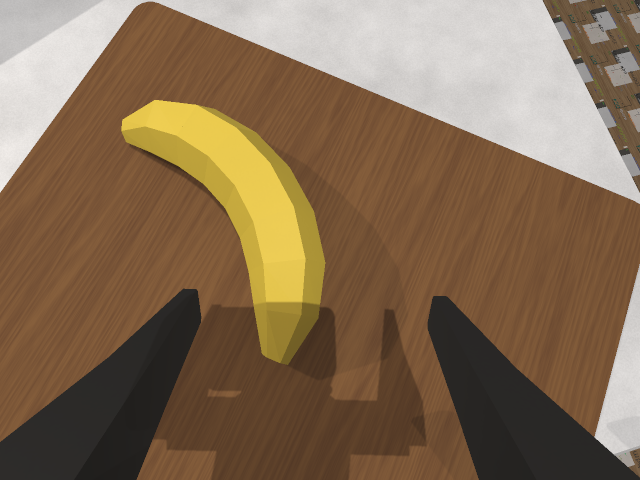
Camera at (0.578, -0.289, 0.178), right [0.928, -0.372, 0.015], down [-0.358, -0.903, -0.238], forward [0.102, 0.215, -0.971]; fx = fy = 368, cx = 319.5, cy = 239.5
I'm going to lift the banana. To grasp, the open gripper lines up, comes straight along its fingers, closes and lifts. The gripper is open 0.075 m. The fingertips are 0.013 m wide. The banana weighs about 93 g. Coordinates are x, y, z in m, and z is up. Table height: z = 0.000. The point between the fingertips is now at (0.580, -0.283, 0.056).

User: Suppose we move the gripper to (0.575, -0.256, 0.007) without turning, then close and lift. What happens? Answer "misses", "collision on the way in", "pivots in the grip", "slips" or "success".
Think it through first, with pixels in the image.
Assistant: Open fingertips: (202, 261) and (363, 265)
Their height above the table: 0.007 m
Way in: clear.
The fingers overlap it by 0.028 m from their tips.
Width at the pads: 0.035 m
Once gripped, the pads press on it about 10° from head-on.
Weight: about 93 g
Center of mass: (242, 198)
The pads can hold that.
Answer: success

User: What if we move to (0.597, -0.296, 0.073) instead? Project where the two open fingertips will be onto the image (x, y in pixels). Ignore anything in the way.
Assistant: (253, 322) and (523, 330)

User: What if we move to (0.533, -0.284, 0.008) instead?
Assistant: (128, 356) and (300, 360)

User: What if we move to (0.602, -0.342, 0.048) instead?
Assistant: (329, 456) and (564, 462)

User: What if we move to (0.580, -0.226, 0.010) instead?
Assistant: (193, 199) and (349, 204)
